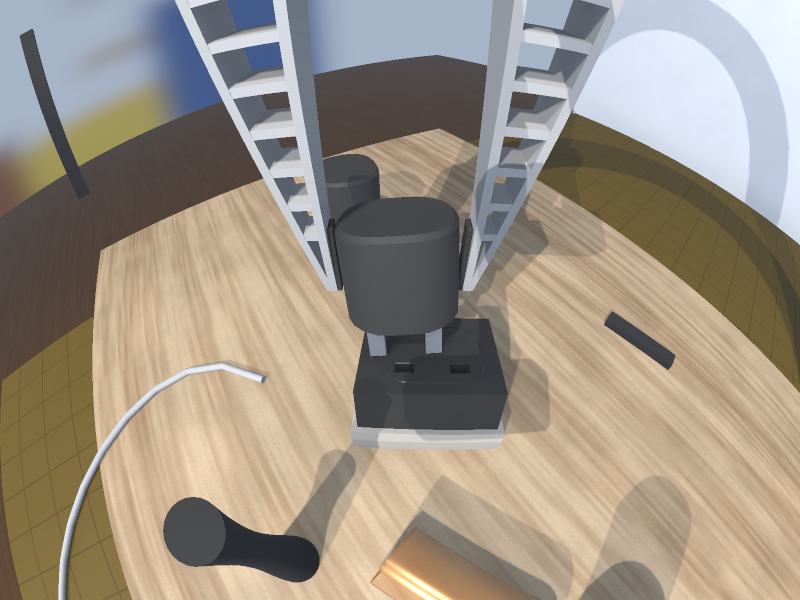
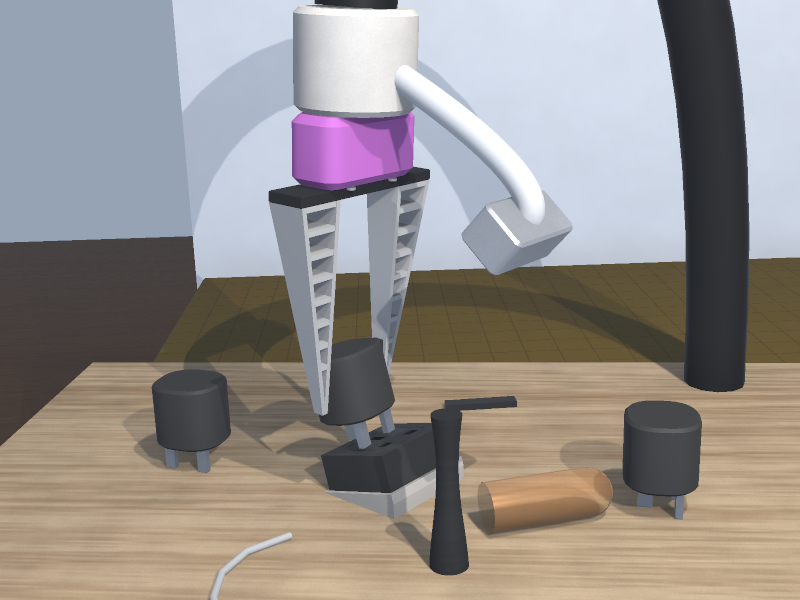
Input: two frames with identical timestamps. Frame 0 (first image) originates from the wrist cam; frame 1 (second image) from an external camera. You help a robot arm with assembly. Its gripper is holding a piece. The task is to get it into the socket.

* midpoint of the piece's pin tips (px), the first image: (405, 336)
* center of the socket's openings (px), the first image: (431, 352)
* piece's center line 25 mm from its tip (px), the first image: (401, 286)
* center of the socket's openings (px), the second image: (386, 438)
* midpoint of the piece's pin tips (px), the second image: (365, 438)
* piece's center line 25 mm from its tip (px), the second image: (354, 397)
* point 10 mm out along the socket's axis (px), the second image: (382, 421)
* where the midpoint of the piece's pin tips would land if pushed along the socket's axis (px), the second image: (366, 444)
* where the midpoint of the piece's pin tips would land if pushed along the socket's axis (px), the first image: (405, 343)

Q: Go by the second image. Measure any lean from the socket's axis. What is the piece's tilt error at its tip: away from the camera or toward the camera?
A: The tip is off by 5° away from the camera.

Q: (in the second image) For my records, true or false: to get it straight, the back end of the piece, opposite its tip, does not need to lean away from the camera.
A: False

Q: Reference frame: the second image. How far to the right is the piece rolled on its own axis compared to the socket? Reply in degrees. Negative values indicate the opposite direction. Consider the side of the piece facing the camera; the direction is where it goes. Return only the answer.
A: +2

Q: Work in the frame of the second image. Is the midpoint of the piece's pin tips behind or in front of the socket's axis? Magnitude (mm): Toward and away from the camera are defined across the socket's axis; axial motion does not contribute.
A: in front, 3.3 mm

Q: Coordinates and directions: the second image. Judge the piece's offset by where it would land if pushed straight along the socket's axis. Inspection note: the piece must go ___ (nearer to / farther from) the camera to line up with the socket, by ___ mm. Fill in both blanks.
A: Farther from, 3.3 mm
